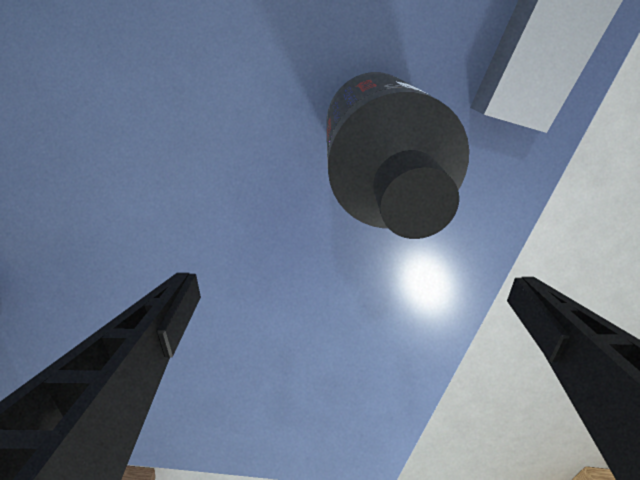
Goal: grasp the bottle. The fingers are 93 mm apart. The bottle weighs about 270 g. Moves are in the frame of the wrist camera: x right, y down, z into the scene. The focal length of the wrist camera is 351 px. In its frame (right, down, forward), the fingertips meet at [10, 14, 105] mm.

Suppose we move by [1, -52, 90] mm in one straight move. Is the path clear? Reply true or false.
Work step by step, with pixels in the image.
Path of the gripper's tip: [354, 286] to [340, 171]
Height above the table: 175 mm to 70 mm
After 65 mm, a finger hits the bottle at [447, 192].
Answer: false

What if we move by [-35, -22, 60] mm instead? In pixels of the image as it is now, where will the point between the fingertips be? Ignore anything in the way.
[267, 223]

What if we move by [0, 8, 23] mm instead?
[348, 301]
